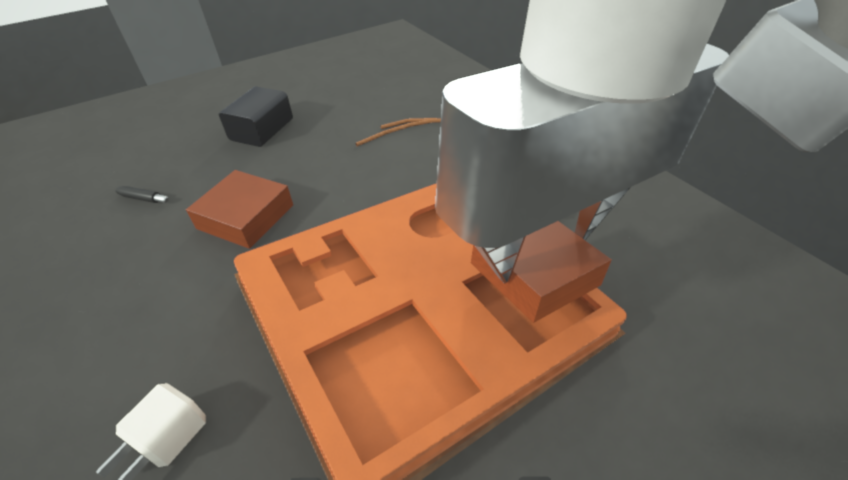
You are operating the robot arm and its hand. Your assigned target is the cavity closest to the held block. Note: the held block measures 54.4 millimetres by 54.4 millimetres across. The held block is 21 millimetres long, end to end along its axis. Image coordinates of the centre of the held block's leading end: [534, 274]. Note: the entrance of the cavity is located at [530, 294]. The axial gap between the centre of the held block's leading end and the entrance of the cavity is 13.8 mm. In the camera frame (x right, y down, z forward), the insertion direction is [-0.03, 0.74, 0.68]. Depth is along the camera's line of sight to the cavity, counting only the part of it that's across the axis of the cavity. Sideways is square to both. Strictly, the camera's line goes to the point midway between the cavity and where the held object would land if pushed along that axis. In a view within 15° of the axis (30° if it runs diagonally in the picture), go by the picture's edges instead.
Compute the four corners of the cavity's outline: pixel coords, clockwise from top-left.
[461, 281], [532, 247], [602, 306], [527, 352]
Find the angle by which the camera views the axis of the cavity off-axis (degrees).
43°
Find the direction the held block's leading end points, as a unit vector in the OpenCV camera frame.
[-0.04, 0.77, 0.64]
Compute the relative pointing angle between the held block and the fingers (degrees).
3°
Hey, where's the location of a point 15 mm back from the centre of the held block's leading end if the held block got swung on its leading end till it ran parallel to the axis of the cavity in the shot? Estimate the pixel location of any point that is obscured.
[539, 256]
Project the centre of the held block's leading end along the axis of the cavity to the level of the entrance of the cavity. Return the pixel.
[530, 289]
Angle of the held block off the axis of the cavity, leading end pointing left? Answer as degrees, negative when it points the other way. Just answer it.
-1
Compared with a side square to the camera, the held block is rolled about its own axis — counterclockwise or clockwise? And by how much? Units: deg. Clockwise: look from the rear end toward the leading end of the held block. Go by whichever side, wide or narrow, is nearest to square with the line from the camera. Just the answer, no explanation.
clockwise, 36°
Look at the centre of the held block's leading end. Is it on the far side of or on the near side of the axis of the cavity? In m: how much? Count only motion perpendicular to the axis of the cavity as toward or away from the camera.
far side, 0.0036 m
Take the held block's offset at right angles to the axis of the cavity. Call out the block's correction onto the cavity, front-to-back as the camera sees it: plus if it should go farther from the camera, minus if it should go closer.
-3.6 mm
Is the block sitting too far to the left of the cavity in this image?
Yes
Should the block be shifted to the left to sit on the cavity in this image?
No
